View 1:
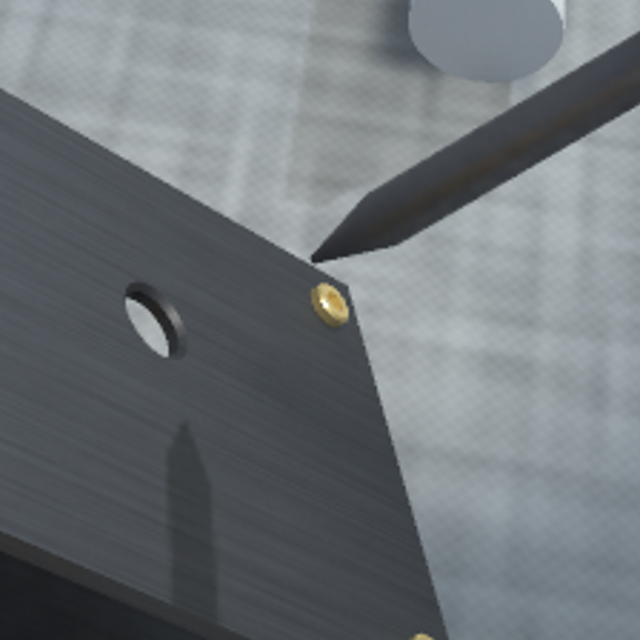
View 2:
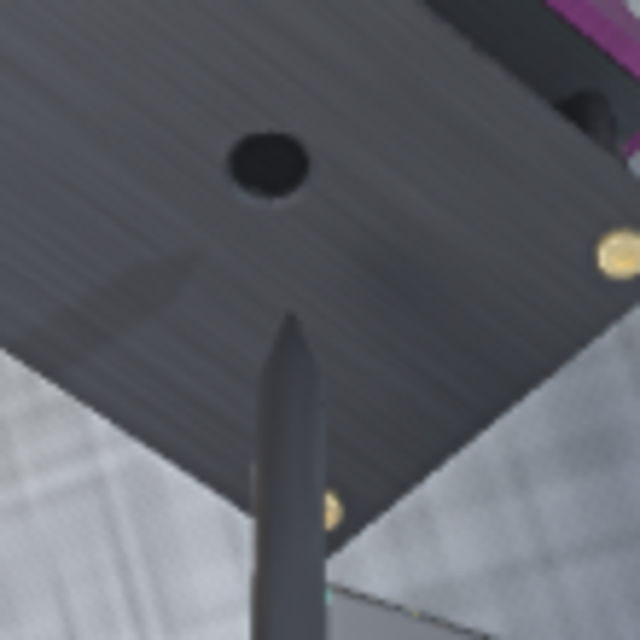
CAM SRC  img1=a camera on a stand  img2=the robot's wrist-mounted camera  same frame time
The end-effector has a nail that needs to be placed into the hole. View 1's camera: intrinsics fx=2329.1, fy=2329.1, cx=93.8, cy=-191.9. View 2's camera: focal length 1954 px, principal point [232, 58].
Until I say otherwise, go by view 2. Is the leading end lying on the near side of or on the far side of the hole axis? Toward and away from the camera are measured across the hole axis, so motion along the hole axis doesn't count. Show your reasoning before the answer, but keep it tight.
View 2: leading end at [290, 315], hole at [269, 170]
View 1: leading end at [312, 260], hole at [156, 320]
Let g be the gap along the axis, d the offset away from view 2's camera, and s the offset to the right in view 2
s ≈ 1.9 mm
In view 2 it looks 11.7 mm out along the axis: 0.54 g + 0.84 d - 0.01 s = 11.7
In view 1 it looks 14.5 mm out along the axis: 0.88 g - 0.02 d + 0.48 s = 14.5
Solving: g = 15.5 mm, d = 4.0 mm
=> far side
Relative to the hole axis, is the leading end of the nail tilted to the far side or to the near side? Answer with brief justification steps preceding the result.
Leading end at [290, 315]
30 mm back along its center line: [289, 613]
If it were straight, that would be at [290, 584]
The difference has a component of 29.7 px to the far side
At about 10.87 px/mm, that's 29.7 / 10.87 = 2.7 mm
Its back end leans asin(2.7 / 30) = 5° that way, so its leading end points to the near side
=> near side
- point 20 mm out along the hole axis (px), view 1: [315, 201]
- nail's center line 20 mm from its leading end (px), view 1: [493, 153]
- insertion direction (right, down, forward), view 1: [-0.70, 0.61, 0.38]
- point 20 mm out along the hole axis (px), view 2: [267, 308]
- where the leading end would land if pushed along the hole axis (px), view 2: [290, 208]
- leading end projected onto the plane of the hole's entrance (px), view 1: [189, 351]
